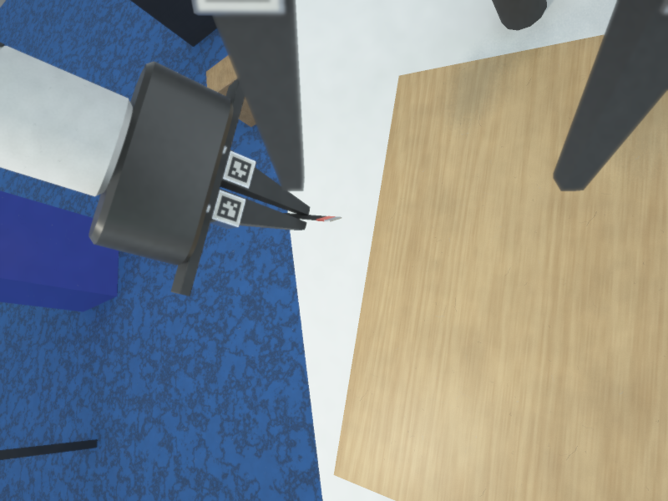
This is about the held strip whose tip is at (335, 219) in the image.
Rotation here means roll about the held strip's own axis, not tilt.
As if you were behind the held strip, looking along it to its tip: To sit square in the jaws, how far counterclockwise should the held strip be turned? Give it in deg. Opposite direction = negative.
27.3
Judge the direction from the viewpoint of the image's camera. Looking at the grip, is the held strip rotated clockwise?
no
